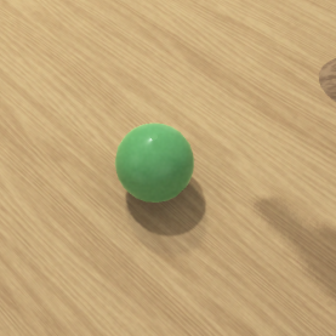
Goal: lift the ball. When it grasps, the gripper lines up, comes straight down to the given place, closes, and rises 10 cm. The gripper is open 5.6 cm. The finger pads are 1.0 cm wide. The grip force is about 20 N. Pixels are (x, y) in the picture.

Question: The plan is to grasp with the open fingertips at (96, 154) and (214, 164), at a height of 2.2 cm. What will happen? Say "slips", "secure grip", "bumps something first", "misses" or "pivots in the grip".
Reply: secure grip
